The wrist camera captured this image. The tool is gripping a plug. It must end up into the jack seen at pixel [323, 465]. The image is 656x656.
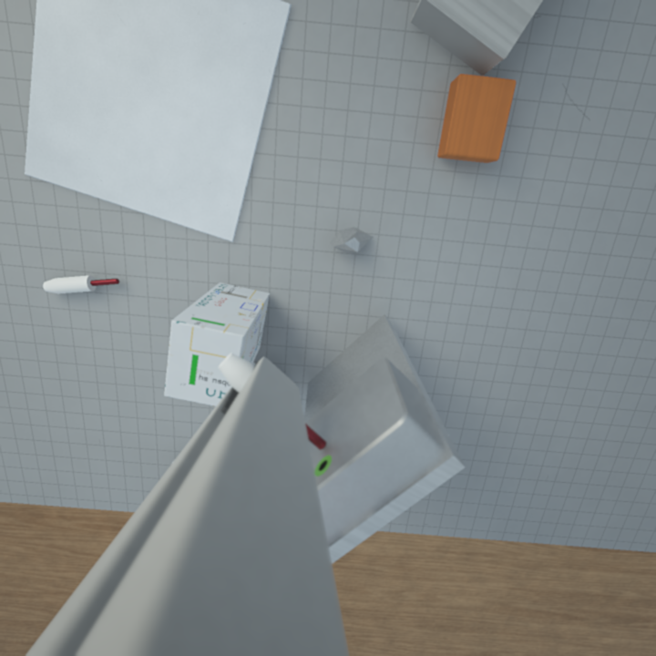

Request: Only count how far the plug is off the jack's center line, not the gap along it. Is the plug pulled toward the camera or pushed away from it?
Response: pushed
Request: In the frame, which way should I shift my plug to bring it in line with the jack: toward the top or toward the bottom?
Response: bottom
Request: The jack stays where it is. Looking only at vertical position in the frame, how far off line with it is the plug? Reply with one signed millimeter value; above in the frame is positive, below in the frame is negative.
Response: +5.2 mm
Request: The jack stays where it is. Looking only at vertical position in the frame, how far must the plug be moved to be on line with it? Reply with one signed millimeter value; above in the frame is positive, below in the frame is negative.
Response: -5.2 mm
